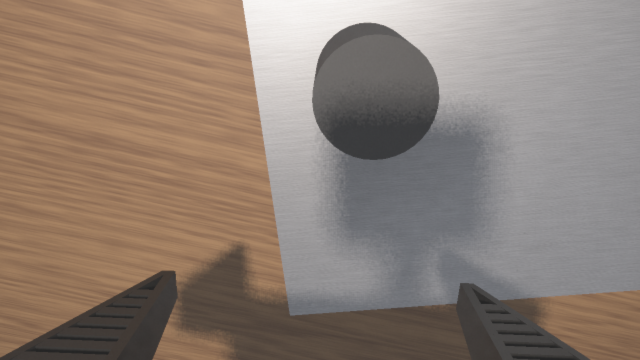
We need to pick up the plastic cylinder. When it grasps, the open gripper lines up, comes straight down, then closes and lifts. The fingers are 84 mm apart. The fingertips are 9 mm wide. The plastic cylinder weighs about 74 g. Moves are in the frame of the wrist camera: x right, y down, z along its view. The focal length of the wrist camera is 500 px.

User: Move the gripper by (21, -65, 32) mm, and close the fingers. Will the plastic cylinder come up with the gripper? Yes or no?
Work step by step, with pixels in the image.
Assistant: Open fingertips: (259, 88) and (491, 97)
Their height above the table: 47 mm
Way in: clear.
The fingers overlap it by 4 mm from their tips.
Width at the pads: 44 mm
Once gripped, the pads press on it head-on.
Weight: about 74 g
Center of mass: (370, 85), 2 mm horizontally from the middle of where it's gripped
The pads can hold that.
Answer: Yes
